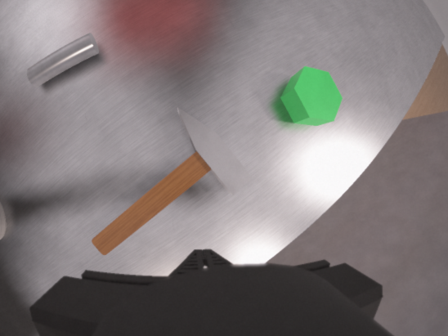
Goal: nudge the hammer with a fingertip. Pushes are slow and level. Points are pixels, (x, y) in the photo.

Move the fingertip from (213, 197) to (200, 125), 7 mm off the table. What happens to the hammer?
It slides, and turns clockwise by about 40° (seen from above).
